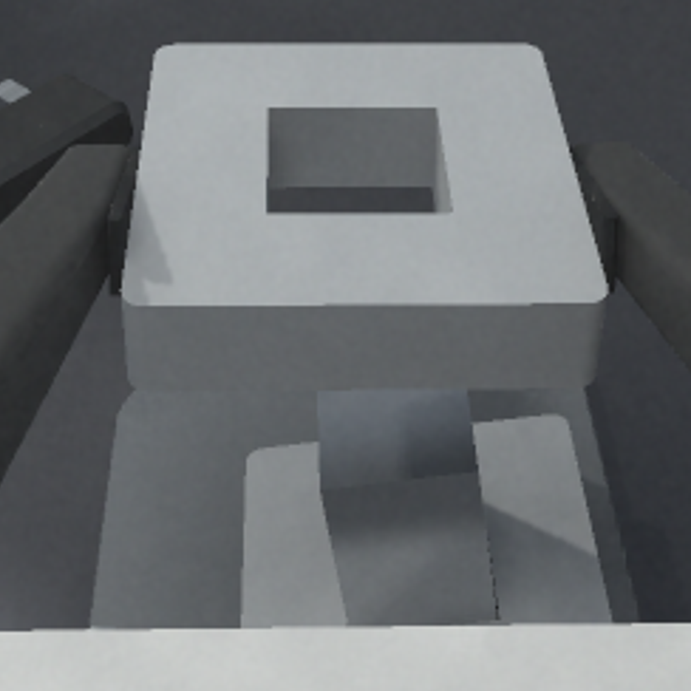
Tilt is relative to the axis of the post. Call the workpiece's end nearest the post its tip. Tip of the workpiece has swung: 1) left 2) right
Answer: 1
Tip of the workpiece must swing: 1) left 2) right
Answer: 2
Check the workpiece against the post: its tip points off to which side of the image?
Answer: Left
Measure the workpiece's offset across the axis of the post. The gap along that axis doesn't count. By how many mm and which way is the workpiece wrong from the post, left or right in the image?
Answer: 1.3 mm left
